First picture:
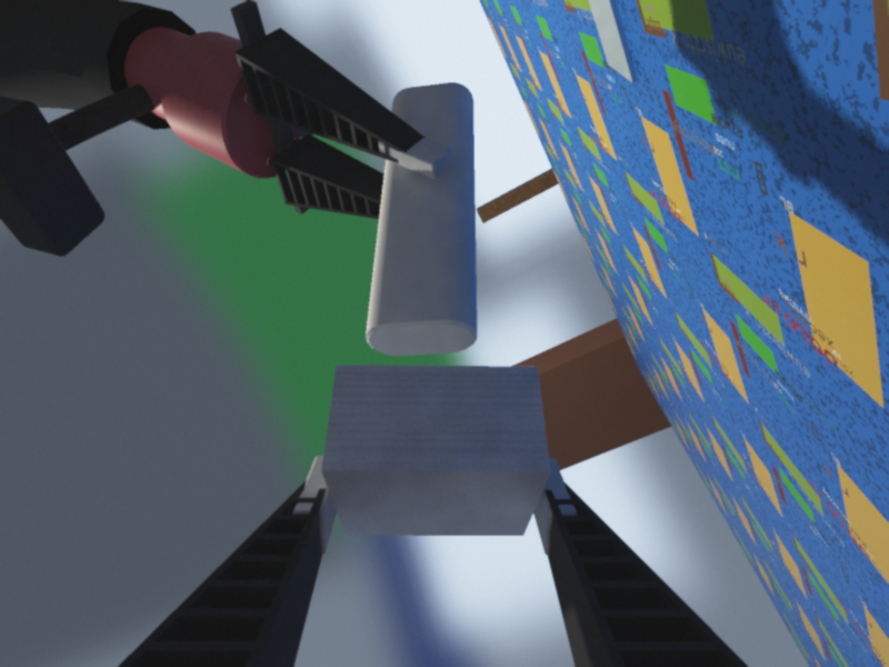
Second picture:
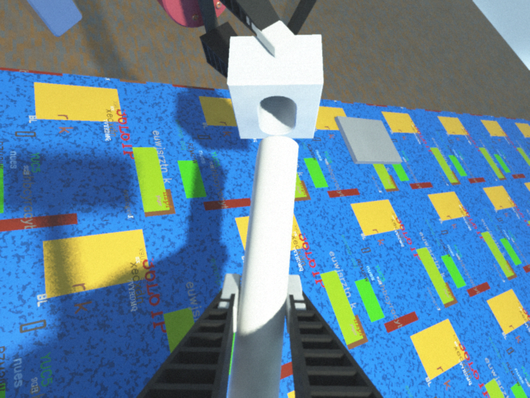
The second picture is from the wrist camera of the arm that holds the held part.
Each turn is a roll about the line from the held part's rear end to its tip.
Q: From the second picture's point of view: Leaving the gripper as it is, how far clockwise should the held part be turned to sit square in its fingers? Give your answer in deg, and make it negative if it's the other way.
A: -6
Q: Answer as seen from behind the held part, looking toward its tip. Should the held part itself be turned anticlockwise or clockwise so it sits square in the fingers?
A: Anticlockwise
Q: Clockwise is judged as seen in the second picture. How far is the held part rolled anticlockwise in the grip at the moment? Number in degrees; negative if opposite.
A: -6
